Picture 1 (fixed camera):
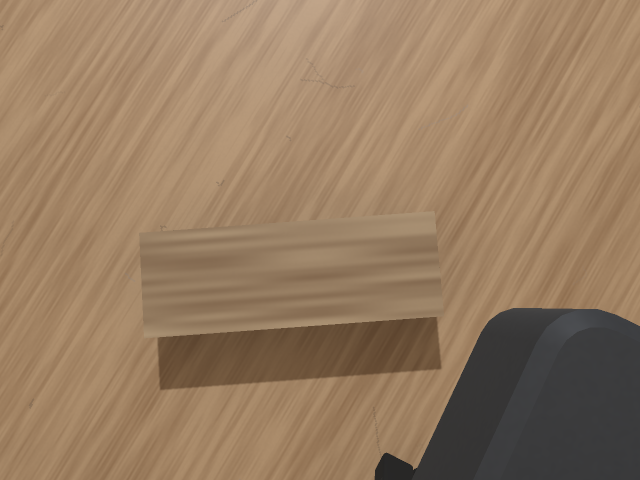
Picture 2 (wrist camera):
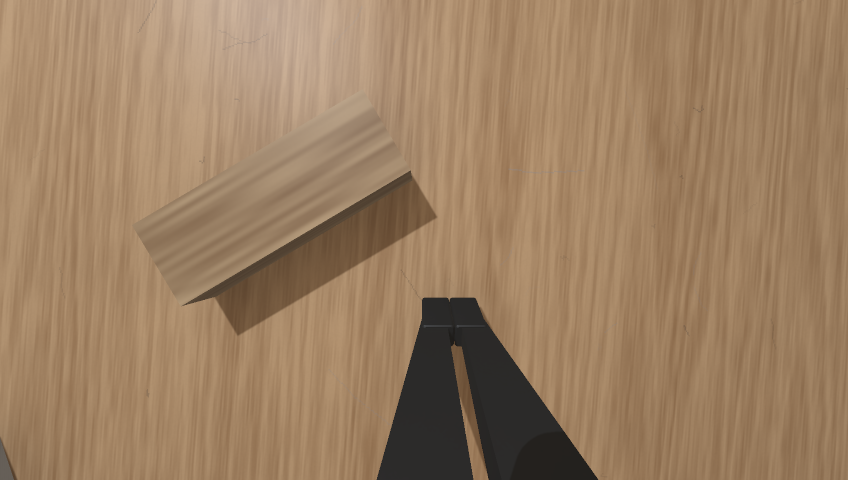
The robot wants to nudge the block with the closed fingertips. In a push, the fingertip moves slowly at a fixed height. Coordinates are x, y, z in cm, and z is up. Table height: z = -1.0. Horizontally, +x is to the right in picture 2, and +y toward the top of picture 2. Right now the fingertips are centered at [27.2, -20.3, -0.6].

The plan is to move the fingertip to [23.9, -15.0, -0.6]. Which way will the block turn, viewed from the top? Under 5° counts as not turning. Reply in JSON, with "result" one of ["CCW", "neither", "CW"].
{"result": "CCW"}

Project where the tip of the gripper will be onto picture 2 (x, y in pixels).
[357, 158]

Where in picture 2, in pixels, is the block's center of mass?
[283, 200]

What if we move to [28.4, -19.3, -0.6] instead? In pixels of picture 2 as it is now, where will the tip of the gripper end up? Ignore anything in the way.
[483, 277]
